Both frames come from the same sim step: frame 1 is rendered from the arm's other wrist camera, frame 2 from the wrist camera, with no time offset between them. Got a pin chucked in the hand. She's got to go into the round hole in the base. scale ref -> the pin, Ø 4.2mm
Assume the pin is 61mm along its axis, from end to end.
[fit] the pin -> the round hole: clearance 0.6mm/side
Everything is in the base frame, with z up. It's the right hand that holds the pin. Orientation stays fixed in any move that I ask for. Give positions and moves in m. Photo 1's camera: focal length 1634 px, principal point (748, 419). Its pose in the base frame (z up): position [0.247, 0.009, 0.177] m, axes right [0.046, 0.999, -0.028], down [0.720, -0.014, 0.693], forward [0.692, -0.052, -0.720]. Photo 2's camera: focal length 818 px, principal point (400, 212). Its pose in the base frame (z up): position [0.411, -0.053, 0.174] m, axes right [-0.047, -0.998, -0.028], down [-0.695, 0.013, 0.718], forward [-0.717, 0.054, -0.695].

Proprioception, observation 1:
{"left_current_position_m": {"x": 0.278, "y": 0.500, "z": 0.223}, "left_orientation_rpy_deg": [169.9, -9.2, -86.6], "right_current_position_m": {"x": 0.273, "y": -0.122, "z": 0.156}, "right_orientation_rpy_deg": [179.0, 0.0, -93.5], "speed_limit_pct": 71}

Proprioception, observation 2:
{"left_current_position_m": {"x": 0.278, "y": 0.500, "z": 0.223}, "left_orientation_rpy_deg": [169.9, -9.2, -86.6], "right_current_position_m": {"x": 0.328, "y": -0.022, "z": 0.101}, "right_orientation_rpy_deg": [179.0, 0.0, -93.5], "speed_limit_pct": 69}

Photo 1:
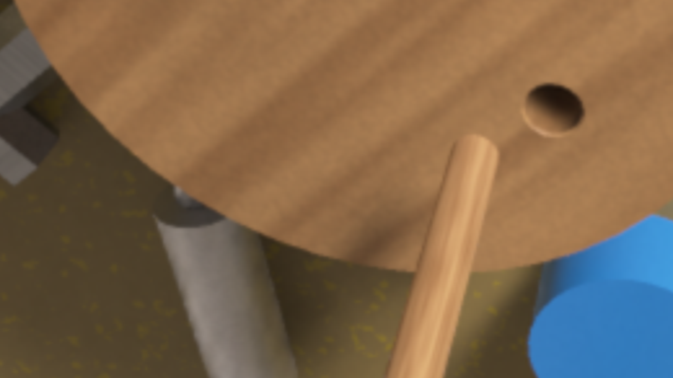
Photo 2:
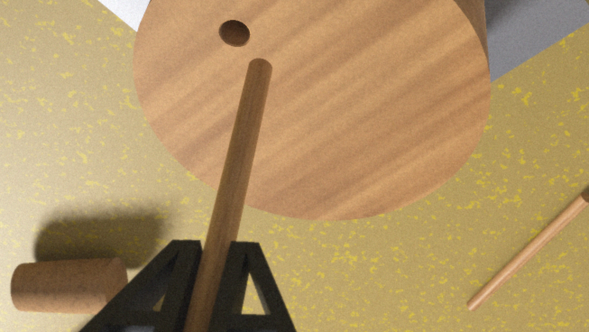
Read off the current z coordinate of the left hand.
0.223

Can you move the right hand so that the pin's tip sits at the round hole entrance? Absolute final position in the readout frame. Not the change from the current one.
{"x": 0.329, "y": -0.016, "z": 0.092}
